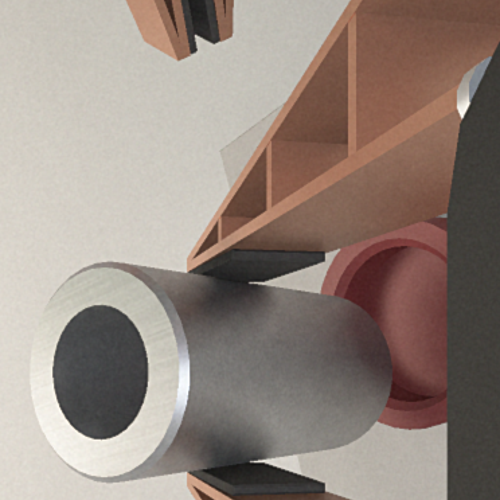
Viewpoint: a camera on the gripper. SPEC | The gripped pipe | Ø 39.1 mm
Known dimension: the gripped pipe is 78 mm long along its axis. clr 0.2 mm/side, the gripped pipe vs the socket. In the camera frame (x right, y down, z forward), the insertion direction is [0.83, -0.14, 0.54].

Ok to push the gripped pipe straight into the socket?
Not yet. Swing the gripped pipe's rear end 6.1° toward the bottom of the picture and 15.9° to the far side, pivoting on its leading end. Shift the gripped pipe 8 mm toward the top of the picture and 12 mm to the near side. Then push it straight in.
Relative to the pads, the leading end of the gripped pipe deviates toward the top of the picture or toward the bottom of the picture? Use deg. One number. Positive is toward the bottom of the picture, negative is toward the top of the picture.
0.0
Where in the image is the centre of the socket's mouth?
(396, 325)
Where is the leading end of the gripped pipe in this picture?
(317, 372)
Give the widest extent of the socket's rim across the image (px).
157 px
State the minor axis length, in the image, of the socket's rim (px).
131 px
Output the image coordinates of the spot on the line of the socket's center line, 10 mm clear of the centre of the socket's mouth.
(370, 330)
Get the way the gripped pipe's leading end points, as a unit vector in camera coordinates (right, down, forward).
[0.67, 0.00, 0.74]
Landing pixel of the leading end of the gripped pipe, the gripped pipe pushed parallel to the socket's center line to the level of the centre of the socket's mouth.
(364, 362)
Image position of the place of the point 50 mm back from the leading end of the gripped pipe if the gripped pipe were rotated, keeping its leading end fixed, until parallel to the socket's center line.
(155, 405)
